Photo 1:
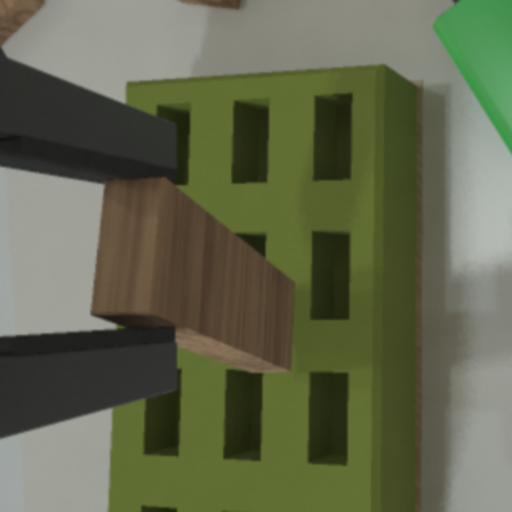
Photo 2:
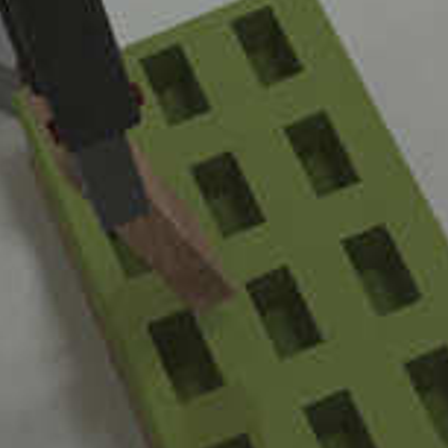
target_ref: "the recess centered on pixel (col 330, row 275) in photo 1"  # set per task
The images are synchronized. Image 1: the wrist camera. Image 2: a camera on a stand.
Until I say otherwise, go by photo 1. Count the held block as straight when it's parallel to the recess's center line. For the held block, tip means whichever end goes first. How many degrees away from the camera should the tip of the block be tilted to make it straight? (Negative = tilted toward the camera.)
-12°
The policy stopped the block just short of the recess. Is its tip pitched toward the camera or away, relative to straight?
Its tip is pitched away from the camera.
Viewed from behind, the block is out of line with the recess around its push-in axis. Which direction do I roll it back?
Clockwise
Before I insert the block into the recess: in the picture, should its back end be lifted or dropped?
Dropped
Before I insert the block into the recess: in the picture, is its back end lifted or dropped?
Lifted
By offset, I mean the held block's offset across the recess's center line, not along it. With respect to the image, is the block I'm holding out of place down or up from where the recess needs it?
down
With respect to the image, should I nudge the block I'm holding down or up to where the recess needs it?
up
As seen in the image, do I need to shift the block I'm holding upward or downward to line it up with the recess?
upward
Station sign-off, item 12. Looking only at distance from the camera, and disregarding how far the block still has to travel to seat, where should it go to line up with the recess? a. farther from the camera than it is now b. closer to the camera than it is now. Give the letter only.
b
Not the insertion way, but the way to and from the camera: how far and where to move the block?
10.1 mm closer to the camera
